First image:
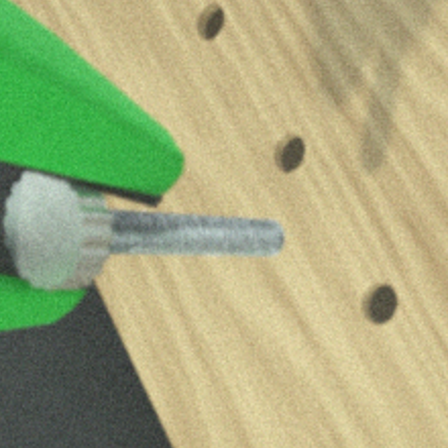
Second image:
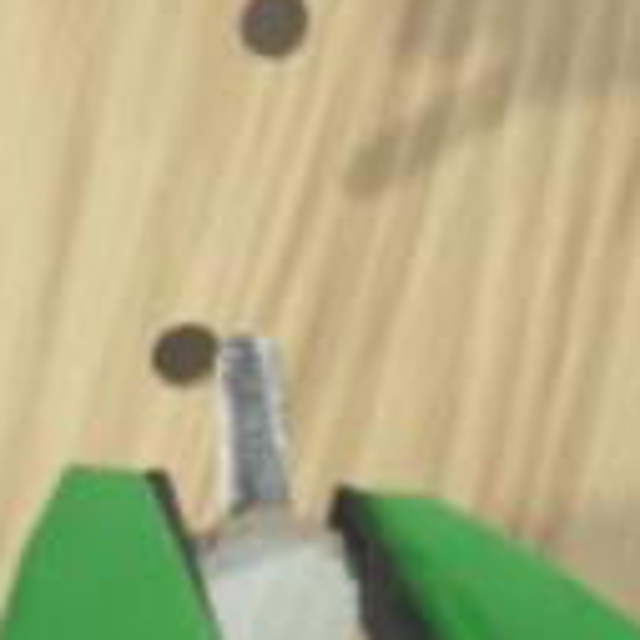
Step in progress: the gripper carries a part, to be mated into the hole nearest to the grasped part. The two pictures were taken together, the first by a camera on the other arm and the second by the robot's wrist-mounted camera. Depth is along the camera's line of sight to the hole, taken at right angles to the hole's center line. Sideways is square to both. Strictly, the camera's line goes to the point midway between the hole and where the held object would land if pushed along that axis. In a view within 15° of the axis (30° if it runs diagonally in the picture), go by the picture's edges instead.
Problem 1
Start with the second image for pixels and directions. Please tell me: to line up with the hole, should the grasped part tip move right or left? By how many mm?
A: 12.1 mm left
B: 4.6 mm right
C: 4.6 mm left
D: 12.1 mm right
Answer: C
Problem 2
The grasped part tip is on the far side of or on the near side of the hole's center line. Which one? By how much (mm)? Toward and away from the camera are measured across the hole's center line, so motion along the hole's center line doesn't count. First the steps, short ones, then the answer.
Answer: The second image: tip at (248, 358), hole at (186, 356)
The first image: tip at (271, 238), hole at (379, 303)
Let g be the gap along the axis, d the offset away from the second image's camera, and s the offset to the right in the second image
s ≈ 4.6 mm
In the second image it looks 1.9 mm out along the axis: 0.39 g + 0.92 d - 0.03 s = 1.9
In the first image it looks 15.8 mm out along the axis: 0.56 g - 0.83 d - 0.06 s = 15.8
Solving: g = 19.6 mm, d = -6.1 mm
Answer: Near side, 6.1 mm
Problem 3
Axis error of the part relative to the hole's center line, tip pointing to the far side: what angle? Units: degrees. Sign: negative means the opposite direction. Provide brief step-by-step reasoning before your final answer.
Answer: If it were straight, the part would be seen about 24° from end-on
It's seen about 28° from end-on
Its tail end leans 28 - 24 = 4° to the far side, so its tip points to the near side
Answer: -4
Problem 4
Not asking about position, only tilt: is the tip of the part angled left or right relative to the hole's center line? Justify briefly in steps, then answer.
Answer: Tip at (248, 358)
30 mm back along its center line: (261, 571)
If it were straight, that would be at (326, 525)
The difference has a component of 77.3 px left
At about 15.78 px/mm, that's 77.3 / 15.78 = 4.9 mm
Its tail end leans asin(4.9 / 30) = 9° that way, so its tip points right
Answer: Right
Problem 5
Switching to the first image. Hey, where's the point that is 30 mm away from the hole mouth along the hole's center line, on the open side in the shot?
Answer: (242, 270)
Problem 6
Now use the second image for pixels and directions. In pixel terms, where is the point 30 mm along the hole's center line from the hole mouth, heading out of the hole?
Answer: (242, 501)
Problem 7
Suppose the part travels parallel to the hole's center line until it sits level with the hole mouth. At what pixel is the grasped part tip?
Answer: (210, 276)
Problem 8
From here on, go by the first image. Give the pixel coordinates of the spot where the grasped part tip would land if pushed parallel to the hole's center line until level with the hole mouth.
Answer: (356, 263)
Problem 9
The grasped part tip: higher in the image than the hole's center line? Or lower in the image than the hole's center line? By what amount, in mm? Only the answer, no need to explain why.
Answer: Higher, 4.9 mm
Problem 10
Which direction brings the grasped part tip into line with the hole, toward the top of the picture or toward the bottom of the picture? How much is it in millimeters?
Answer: Down, 4.9 mm
